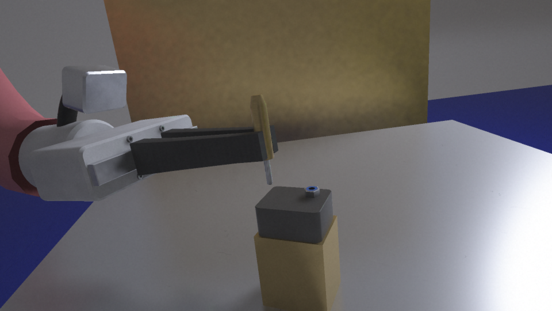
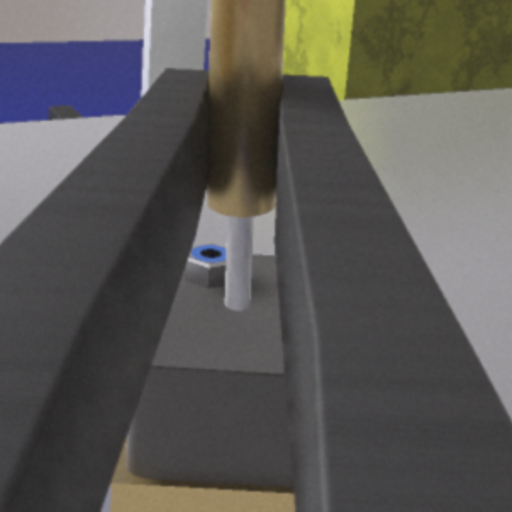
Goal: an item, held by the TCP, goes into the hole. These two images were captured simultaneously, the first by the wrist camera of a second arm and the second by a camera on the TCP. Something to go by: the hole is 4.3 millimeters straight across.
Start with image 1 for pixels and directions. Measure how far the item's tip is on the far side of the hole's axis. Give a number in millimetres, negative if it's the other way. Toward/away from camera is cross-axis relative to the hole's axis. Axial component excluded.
4.8
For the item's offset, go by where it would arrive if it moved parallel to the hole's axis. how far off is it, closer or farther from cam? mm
farther, 4.8 mm
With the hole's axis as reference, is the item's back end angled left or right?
Left
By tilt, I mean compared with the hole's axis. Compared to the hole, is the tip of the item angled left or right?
Right.
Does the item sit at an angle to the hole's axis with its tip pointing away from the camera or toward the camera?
Toward
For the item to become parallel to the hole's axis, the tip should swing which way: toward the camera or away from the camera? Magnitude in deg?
Away, 3°
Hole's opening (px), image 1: (311, 188)
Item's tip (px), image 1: (270, 184)
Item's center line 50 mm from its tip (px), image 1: (258, 109)
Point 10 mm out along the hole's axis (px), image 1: (310, 174)
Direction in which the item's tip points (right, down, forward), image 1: [0.14, 0.96, 0.25]
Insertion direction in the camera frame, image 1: [0.10, 0.95, 0.30]
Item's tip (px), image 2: (237, 306)
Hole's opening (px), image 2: (211, 253)
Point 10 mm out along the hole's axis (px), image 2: (214, 204)
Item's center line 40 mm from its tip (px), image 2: (246, 61)
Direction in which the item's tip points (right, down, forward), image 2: [-0.05, 0.95, 0.31]
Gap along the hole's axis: 3.9 mm
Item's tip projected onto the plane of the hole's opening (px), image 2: (235, 328)
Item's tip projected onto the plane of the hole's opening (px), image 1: (270, 189)
